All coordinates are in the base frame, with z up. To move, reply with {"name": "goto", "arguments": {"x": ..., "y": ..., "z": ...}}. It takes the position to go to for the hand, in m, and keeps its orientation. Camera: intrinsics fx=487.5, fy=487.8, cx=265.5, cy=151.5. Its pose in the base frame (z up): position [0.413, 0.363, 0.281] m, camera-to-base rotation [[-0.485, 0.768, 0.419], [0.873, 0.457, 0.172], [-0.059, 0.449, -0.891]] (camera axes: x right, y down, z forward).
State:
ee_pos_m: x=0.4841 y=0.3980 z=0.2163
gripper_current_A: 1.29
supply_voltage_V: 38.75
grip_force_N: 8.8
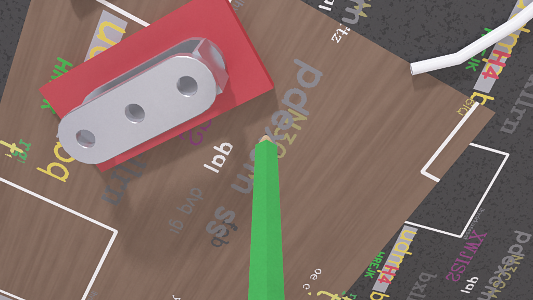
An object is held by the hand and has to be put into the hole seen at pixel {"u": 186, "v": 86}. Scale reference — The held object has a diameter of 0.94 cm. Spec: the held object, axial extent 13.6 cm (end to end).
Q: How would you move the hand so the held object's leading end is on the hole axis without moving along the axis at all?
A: {"name": "goto", "arguments": {"x": 0.4983, "y": 0.3602, "z": 0.2163}}
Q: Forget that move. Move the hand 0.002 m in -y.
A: {"name": "goto", "arguments": {"x": 0.4841, "y": 0.3960, "z": 0.2163}}
